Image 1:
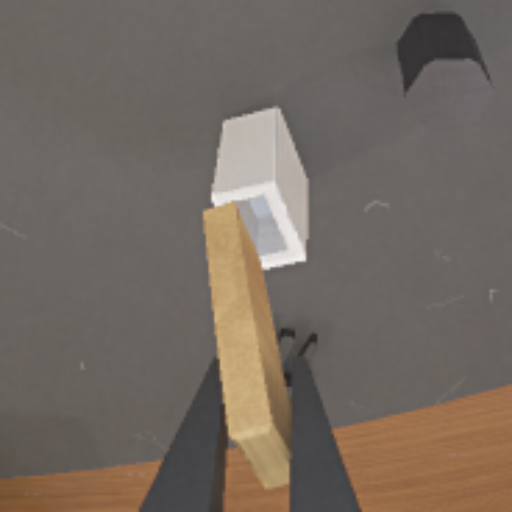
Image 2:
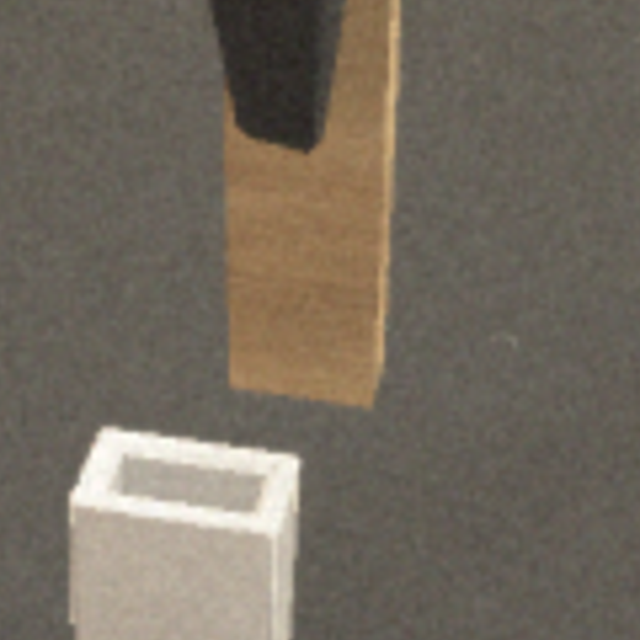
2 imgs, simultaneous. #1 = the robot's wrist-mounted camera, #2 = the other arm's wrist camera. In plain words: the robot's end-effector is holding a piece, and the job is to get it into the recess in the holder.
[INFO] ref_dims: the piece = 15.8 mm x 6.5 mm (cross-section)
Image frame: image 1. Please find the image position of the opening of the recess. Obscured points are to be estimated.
(260, 229)

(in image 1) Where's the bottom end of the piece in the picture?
(232, 232)

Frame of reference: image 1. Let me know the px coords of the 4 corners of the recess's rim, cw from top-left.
(230, 205), (264, 197), (288, 253), (256, 260)

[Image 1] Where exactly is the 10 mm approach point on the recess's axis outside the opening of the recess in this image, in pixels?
(257, 260)

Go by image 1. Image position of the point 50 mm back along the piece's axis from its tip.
(263, 430)

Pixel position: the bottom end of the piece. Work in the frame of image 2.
(306, 382)

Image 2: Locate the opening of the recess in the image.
(186, 477)

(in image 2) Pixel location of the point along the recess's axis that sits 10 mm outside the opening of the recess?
(187, 406)

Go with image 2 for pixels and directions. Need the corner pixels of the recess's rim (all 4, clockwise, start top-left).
(122, 446), (267, 468), (253, 509), (105, 487)

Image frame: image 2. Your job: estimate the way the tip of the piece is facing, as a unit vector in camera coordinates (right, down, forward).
[0.05, 0.72, 0.69]

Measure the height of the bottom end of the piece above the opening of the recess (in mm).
15.1 mm

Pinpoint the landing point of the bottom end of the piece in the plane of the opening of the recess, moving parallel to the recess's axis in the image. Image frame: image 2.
(299, 491)

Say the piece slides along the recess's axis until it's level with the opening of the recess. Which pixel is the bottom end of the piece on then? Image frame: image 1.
(237, 186)

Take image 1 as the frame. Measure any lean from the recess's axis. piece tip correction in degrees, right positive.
9.3

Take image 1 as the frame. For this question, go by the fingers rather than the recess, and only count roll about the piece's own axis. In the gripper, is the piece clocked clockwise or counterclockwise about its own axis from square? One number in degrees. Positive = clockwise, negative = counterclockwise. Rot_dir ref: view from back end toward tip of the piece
-16.2

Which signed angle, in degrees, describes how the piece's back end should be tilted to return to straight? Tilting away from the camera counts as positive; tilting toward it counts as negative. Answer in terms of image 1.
+4.1°

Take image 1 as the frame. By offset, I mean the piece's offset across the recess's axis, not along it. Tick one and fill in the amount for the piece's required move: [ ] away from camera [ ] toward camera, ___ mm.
Away from camera, 11.7 mm

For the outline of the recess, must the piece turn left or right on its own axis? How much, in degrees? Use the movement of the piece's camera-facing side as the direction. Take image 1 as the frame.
Left, 0.4°

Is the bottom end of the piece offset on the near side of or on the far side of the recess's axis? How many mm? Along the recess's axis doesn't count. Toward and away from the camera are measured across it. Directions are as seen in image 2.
Near side, 1.8 mm

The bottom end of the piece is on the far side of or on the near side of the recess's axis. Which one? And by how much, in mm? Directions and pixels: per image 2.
Near side, 1.8 mm

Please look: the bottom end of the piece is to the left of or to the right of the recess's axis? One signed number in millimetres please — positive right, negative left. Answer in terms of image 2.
13.0

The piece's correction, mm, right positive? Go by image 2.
-13.0 mm
